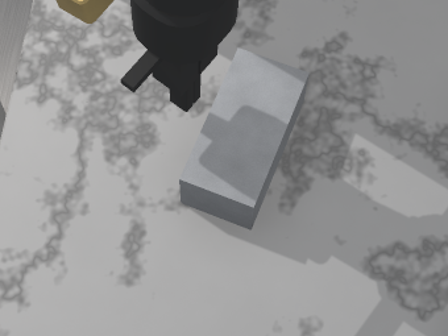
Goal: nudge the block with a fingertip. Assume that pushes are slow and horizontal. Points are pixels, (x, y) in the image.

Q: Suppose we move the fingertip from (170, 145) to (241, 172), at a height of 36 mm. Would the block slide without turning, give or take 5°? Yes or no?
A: No
